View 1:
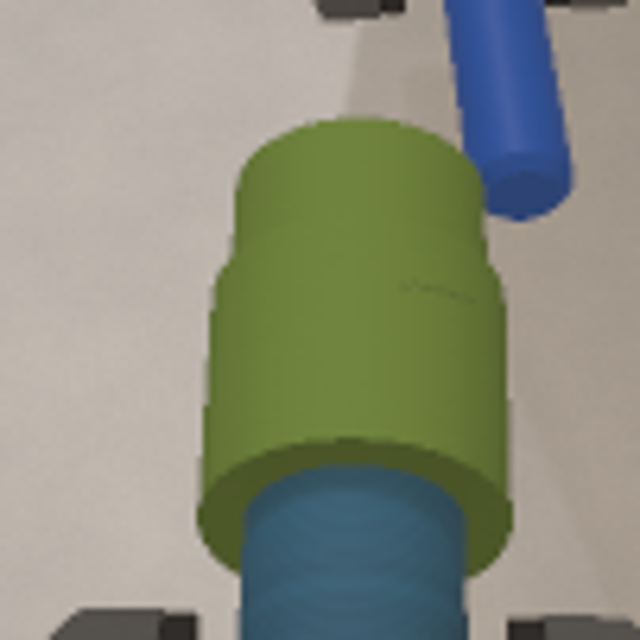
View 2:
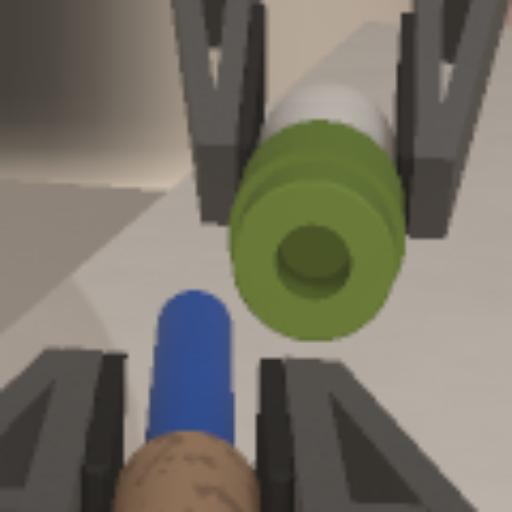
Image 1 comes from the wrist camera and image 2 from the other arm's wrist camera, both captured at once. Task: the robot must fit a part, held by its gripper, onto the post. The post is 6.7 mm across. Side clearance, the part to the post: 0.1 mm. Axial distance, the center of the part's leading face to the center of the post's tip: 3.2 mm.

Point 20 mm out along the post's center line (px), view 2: (197, 256)
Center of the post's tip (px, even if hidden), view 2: (194, 323)

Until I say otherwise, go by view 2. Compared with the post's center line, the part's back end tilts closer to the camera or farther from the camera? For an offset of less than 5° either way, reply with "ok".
ok
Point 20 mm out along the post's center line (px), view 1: (566, 468)
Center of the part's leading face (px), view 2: (313, 262)

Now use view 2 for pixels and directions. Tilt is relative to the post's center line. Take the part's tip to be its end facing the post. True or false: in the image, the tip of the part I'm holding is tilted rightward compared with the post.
False

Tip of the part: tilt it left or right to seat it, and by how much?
Right by 5°
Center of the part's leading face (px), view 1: (360, 194)
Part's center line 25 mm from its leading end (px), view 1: (354, 563)
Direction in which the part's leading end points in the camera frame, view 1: [0.01, -0.73, 0.68]
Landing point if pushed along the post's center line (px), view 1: (356, 153)
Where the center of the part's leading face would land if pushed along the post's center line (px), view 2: (315, 273)
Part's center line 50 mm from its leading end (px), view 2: (327, 144)

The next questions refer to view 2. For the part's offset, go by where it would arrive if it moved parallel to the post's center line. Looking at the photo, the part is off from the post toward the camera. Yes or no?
Yes

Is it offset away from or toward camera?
Toward

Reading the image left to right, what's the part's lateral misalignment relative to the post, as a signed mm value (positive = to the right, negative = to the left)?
+11 mm

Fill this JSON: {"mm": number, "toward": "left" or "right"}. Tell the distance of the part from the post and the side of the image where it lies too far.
{"mm": 11, "toward": "right"}
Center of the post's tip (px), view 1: (523, 196)

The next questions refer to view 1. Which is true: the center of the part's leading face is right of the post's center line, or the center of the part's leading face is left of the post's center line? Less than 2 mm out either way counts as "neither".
Left

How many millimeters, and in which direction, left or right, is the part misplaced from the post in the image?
10 mm, left
